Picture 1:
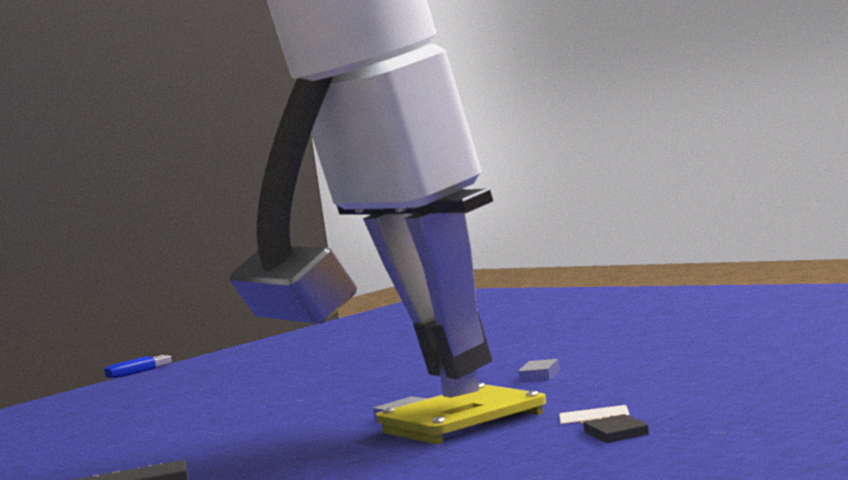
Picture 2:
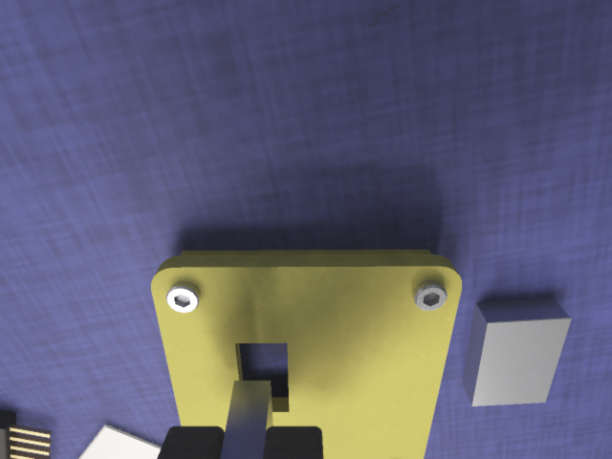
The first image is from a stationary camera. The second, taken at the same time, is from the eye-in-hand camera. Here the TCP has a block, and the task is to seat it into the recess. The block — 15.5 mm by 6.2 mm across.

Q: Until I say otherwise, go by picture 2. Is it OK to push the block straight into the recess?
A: Yes. It's lined up and straight, so push it straight in.
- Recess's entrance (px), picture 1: (461, 408)
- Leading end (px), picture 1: (461, 394)
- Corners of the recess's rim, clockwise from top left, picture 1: (438, 412), (472, 402), (485, 404), (450, 414)
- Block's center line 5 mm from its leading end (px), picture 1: (459, 382)
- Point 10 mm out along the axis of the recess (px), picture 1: (458, 386)
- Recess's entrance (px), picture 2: (263, 379)
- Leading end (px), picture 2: (255, 409)
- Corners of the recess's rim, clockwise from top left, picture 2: (235, 343), (287, 343), (289, 412), (242, 412)
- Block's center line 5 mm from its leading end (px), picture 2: (252, 435)
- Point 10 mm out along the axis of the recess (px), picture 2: (259, 425)
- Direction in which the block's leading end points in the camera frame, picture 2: [0.00, -0.50, 0.86]
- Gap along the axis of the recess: 7 mm
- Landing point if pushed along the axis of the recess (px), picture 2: (258, 380)
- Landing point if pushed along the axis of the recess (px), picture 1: (463, 408)

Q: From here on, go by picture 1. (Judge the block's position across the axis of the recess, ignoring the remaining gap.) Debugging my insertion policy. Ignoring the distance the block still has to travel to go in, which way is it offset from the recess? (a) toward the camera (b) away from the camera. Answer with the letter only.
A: a

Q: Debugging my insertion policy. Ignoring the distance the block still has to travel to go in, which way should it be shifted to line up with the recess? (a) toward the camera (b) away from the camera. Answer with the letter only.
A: b
